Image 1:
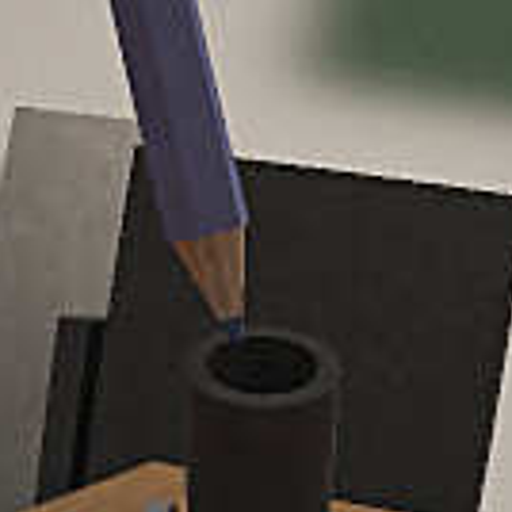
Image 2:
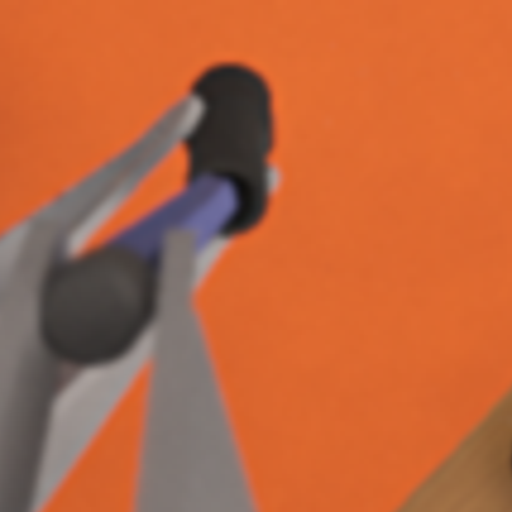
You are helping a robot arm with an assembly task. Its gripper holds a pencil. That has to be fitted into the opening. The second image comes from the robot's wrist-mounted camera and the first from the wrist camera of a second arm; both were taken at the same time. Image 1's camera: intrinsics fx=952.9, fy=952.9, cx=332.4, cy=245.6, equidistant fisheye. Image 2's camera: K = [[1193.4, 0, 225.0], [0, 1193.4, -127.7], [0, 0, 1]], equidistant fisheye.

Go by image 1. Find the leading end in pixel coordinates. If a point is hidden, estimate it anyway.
(237, 343)
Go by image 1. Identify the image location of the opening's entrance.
(262, 363)
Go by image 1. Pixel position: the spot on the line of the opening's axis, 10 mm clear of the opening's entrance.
(265, 274)
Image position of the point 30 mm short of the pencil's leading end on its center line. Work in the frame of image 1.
(164, 48)
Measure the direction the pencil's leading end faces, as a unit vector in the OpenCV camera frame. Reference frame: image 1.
[0.23, 0.96, 0.15]
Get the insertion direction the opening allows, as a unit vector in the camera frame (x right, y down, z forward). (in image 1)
[-0.06, 0.92, 0.40]
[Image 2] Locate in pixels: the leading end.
(216, 193)
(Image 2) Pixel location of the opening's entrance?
(226, 200)
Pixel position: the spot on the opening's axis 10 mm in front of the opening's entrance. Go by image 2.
(225, 225)
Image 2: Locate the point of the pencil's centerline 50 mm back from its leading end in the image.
(187, 221)
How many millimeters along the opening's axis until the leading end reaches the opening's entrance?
2 mm
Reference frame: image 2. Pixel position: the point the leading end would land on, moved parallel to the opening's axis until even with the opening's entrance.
(217, 189)
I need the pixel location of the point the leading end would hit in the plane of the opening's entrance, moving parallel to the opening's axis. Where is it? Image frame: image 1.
(236, 359)
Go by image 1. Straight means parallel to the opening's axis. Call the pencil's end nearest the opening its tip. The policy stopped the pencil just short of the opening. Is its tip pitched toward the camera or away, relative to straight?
Its tip is pitched toward the camera.
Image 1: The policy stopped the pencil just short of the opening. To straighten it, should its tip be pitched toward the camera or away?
Its tip should be pitched away from the camera.
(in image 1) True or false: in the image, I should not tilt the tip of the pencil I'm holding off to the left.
False
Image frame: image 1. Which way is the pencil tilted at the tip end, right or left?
Right
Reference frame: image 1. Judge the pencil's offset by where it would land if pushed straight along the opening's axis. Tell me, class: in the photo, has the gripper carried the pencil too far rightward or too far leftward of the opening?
It has carried it too far leftward.
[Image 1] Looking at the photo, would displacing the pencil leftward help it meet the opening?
No
